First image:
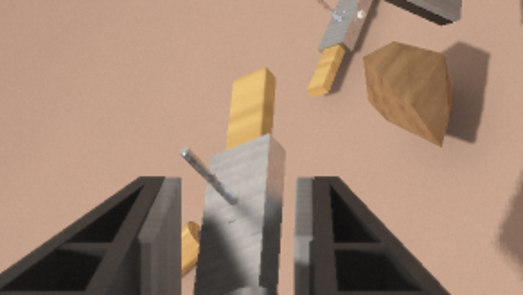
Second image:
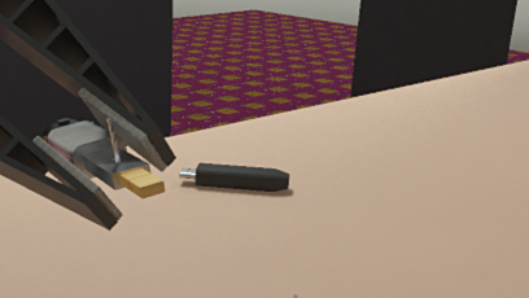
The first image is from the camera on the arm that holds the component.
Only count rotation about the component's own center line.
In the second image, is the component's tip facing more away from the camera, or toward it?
toward

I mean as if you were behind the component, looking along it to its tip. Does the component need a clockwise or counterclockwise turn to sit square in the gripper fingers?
clockwise

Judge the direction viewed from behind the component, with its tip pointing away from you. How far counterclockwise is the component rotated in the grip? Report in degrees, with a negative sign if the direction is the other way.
32
